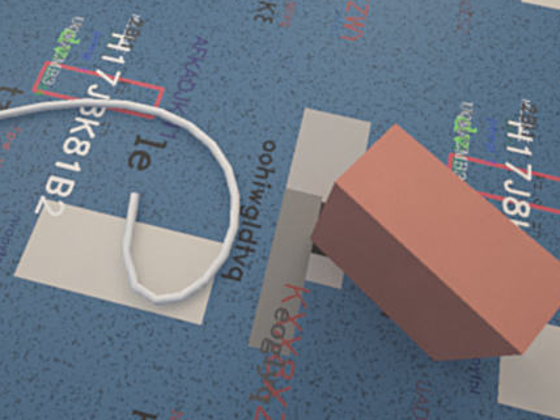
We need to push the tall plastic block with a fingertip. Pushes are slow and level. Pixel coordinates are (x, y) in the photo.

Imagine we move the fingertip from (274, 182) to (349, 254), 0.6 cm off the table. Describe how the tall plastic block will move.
It slides, and turns counterclockwise by about 20° (seen from above).
